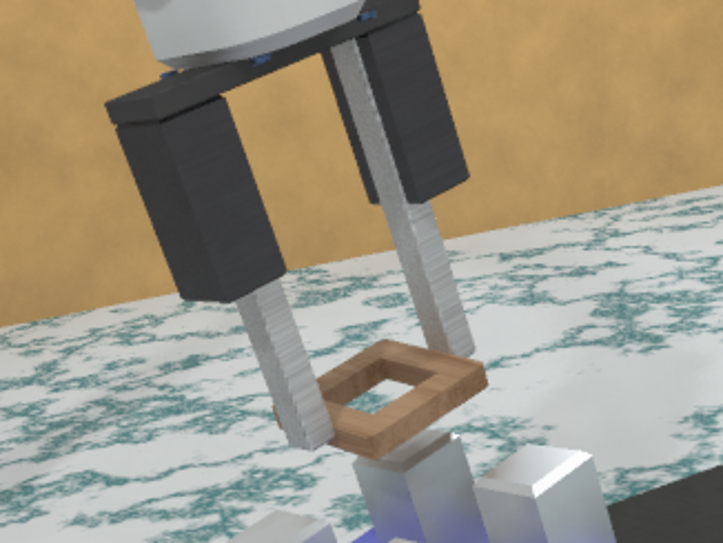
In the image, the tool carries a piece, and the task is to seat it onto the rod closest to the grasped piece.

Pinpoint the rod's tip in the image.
(403, 443)

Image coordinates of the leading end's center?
(383, 407)

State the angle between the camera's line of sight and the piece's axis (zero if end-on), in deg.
64°

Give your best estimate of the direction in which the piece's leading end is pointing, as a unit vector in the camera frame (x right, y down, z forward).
[0.23, 0.85, 0.47]

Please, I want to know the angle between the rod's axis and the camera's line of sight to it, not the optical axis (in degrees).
68°

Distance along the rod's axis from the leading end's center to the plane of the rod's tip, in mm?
11 mm

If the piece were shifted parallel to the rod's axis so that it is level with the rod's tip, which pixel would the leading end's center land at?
(394, 442)

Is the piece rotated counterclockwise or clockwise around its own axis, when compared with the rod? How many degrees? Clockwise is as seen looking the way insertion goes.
Clockwise, 2°

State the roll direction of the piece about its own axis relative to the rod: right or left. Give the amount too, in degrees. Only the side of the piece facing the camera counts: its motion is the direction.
Left, 2°

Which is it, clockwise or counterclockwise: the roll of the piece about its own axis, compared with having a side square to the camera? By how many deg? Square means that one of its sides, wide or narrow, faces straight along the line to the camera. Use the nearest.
Counterclockwise, 34°

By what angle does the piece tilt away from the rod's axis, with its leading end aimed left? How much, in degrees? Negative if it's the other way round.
2

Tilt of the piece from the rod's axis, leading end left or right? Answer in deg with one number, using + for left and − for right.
2

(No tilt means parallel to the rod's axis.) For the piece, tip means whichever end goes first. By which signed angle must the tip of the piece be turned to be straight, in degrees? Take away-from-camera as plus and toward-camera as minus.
-5°

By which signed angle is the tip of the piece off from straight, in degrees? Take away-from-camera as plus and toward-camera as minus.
+5°
